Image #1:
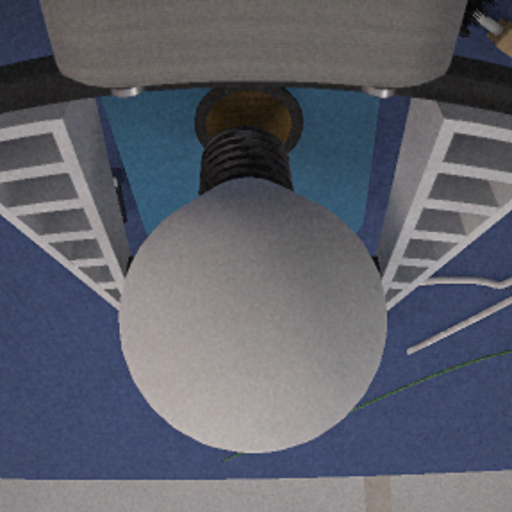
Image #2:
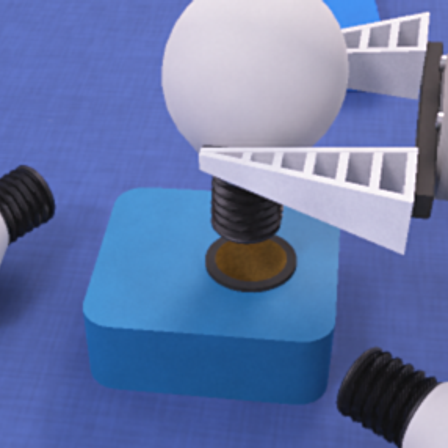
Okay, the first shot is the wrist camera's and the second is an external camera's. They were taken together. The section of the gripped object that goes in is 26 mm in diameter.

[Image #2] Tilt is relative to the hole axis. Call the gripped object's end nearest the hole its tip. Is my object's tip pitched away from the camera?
Yes.
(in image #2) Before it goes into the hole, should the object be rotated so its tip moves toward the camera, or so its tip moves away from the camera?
It should be rotated so its tip moves toward the camera.
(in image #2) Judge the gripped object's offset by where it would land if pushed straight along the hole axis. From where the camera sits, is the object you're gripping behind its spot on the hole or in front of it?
Behind
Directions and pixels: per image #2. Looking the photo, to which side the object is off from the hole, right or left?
Left
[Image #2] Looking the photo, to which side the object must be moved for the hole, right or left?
Right
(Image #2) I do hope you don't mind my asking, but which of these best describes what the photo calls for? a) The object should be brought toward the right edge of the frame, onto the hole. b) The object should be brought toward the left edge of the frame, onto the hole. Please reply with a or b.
a
